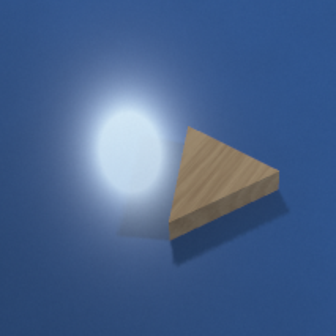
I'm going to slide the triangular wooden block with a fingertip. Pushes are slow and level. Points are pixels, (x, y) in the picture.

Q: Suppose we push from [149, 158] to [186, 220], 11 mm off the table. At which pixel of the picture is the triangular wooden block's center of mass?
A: [212, 181]

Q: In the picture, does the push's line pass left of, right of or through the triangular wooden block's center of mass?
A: Left of it

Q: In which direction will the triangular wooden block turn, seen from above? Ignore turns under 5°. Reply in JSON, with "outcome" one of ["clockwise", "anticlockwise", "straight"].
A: {"outcome": "anticlockwise"}
